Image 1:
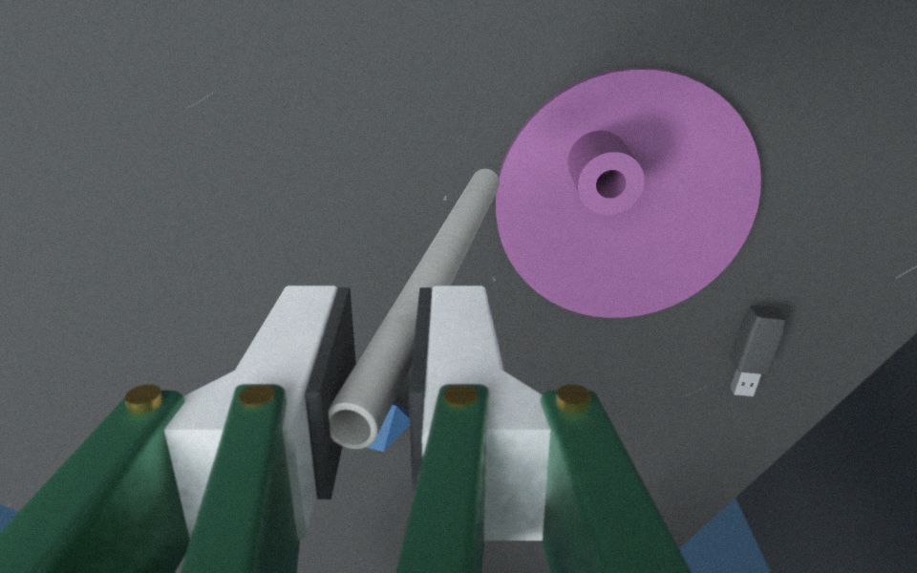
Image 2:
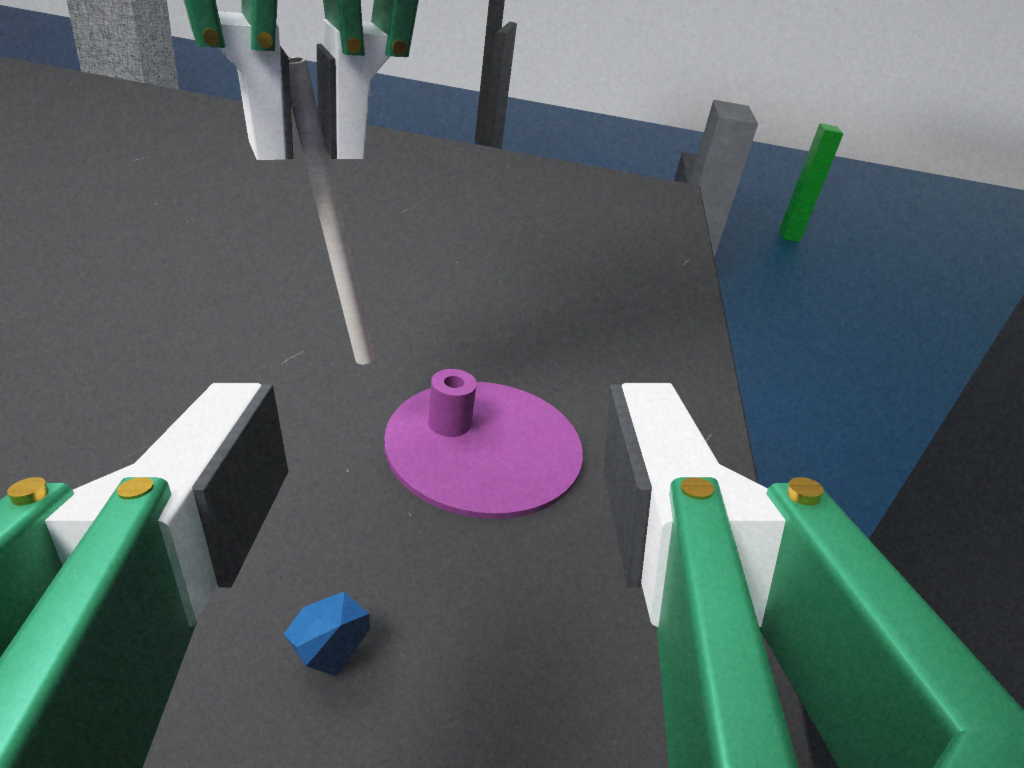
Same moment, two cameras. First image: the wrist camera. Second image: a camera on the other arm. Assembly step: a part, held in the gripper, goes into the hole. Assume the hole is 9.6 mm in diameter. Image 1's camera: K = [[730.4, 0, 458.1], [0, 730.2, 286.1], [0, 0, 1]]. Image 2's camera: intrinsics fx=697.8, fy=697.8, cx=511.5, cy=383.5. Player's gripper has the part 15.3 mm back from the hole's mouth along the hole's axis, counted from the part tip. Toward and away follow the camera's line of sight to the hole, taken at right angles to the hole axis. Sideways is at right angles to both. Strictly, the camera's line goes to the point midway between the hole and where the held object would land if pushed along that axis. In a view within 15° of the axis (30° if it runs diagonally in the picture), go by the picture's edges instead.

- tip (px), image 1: (485, 182)
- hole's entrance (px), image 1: (611, 184)
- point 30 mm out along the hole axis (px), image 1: (630, 220)
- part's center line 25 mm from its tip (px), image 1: (470, 210)
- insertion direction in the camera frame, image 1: [0.00, -0.46, 0.89]
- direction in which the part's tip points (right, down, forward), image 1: [0.20, -0.43, 0.88]
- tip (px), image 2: (365, 358)
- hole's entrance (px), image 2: (454, 381)
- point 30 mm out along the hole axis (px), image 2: (459, 327)
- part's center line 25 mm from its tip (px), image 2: (353, 310)
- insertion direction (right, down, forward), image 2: [-0.13, 0.81, 0.58]
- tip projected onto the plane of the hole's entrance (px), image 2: (364, 386)
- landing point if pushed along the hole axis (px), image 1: (484, 166)

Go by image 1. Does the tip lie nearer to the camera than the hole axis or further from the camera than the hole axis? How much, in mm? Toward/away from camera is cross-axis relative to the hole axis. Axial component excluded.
19.9 mm nearer

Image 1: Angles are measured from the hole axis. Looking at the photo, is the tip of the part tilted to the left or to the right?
To the right.

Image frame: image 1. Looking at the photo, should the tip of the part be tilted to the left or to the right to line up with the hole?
To the left.

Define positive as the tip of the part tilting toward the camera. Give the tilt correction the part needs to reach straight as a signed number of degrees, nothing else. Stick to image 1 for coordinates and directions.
6
